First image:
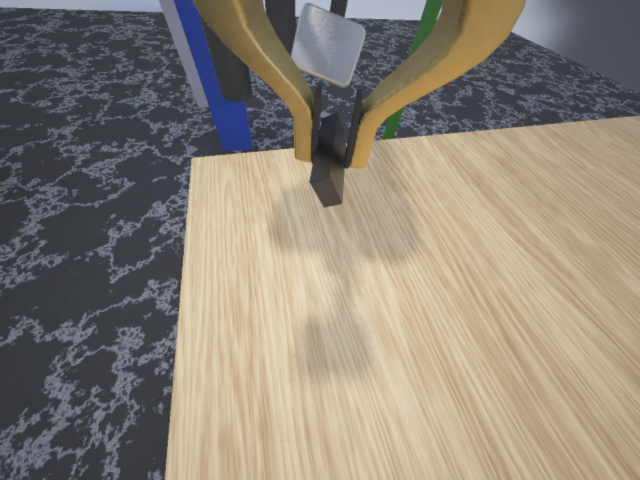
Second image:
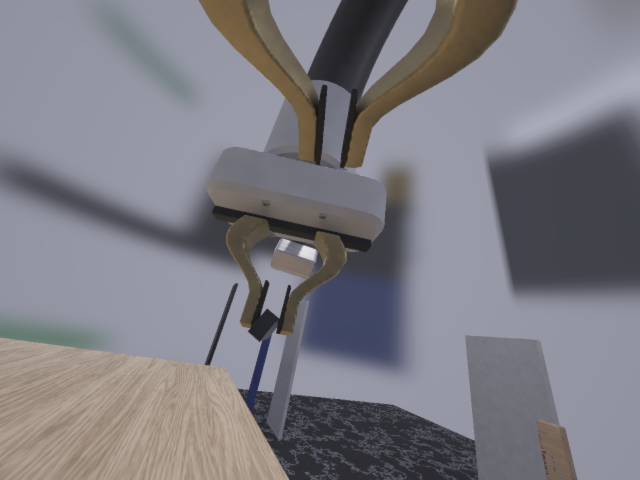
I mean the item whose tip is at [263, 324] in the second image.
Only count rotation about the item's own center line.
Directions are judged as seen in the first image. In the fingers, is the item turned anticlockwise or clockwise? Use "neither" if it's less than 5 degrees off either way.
anticlockwise
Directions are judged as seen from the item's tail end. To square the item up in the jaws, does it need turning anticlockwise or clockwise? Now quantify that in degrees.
clockwise, 27 degrees
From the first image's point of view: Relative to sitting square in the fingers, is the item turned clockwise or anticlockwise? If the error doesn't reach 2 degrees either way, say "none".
anticlockwise
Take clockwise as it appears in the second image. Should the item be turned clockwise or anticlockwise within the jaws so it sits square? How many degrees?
anticlockwise, 27 degrees
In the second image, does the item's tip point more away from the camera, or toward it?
toward
